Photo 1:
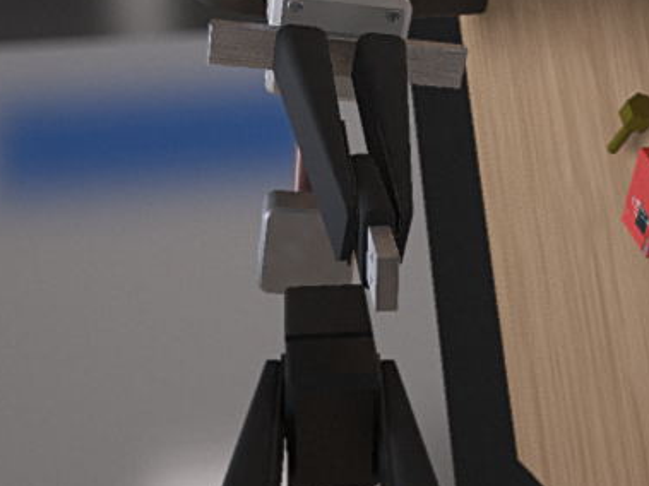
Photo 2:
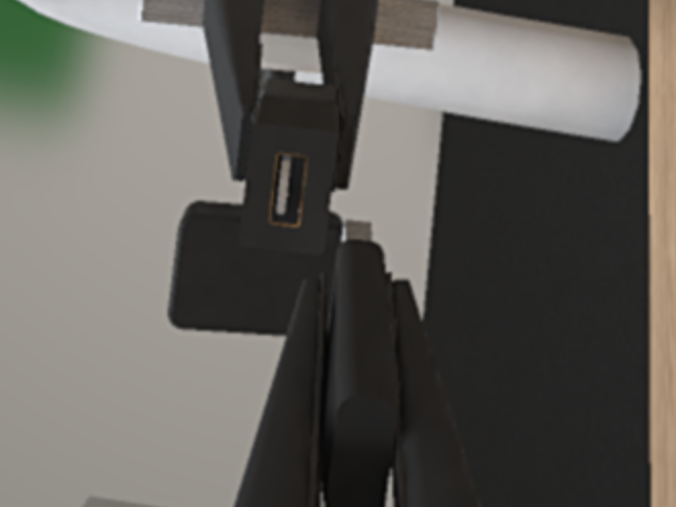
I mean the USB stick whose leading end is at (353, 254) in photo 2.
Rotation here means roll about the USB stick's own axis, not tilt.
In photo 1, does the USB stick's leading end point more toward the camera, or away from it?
toward
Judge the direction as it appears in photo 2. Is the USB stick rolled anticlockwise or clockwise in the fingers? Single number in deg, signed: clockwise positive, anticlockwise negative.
+7
